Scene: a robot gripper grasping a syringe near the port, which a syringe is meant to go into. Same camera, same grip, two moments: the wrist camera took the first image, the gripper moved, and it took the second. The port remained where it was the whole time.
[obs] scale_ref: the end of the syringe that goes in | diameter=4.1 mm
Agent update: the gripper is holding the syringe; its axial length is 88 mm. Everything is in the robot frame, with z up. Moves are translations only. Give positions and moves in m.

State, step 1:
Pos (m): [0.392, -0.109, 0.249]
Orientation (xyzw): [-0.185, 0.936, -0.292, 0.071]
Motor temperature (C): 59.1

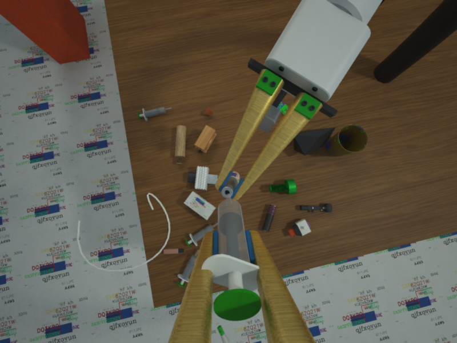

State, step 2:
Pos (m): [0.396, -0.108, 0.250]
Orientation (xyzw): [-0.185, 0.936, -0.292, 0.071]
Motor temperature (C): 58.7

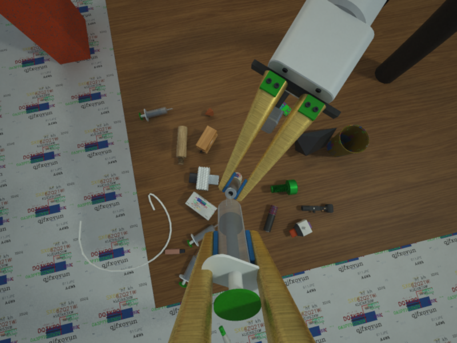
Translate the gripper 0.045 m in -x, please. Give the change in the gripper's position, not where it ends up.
[-0.045, 0.000, 0.000]
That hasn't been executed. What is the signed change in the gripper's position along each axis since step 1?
[0.004, 0.001, 0.001]
